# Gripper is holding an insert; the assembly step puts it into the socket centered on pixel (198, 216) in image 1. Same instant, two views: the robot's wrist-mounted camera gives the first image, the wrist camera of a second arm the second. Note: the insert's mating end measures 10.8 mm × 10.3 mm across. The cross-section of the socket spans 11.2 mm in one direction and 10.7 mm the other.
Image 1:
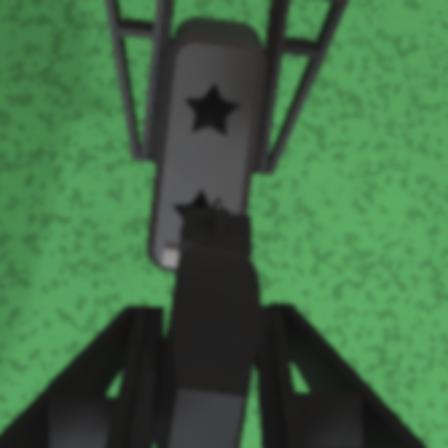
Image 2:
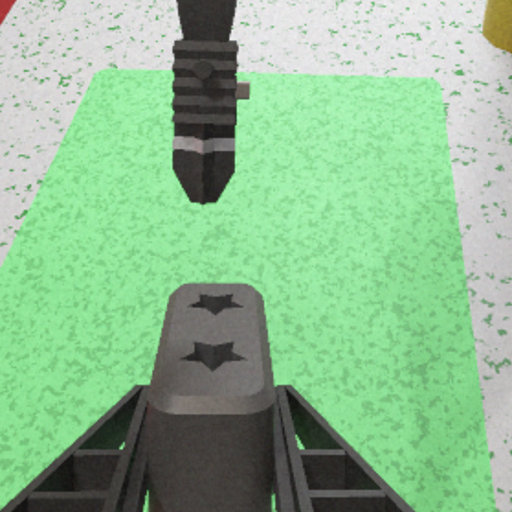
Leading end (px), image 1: [214, 216]
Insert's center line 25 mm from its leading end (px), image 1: [211, 272]
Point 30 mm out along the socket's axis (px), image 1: [195, 277]
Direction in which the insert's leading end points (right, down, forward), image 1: [-0.03, -0.14, 0.99]
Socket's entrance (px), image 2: [215, 303]
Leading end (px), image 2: [203, 201]
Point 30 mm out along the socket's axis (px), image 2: [217, 151]
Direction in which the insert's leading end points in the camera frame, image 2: [-0.03, 0.99, 0.16]
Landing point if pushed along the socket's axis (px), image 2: [202, 321]
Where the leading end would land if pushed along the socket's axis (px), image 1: [215, 177]

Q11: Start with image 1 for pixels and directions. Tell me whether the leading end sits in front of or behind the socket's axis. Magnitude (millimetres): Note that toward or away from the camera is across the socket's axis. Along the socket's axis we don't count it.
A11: 8 mm in front

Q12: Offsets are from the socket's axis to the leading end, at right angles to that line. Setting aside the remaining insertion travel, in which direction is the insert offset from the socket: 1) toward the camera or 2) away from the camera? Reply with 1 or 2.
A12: 1
